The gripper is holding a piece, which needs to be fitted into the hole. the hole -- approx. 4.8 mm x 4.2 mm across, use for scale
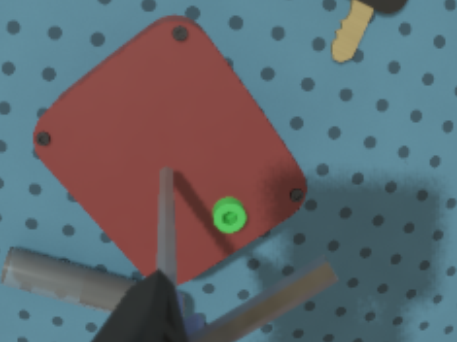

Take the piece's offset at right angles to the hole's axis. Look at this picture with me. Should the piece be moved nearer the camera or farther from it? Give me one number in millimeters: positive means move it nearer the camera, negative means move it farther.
-17.5 mm
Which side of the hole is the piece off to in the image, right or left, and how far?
Left, 16.2 mm
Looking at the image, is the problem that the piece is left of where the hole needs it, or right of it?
It's left of it.
